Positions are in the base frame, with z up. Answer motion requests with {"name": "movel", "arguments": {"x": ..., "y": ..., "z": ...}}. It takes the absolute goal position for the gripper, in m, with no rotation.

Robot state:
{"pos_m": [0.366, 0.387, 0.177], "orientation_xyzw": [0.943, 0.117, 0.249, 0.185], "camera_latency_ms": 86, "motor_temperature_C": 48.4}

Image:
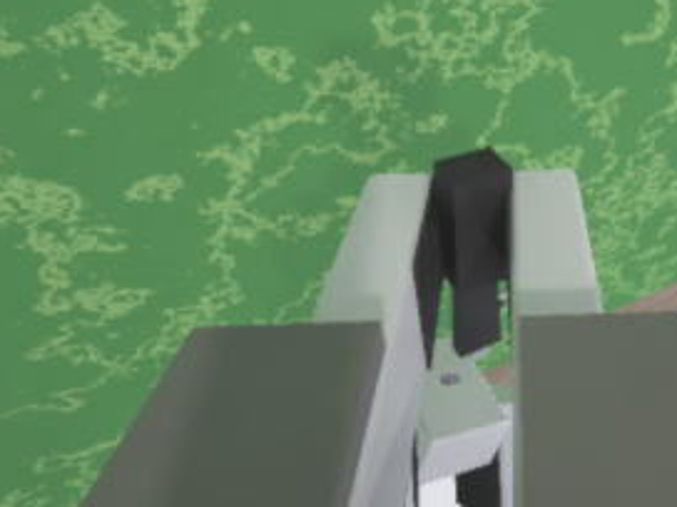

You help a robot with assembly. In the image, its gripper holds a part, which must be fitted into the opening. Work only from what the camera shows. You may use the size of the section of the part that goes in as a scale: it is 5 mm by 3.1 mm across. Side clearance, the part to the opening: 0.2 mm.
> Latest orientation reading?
[0.943, 0.117, 0.249, 0.185]

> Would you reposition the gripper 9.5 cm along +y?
{"name": "movel", "arguments": {"x": 0.366, "y": 0.482, "z": 0.177}}
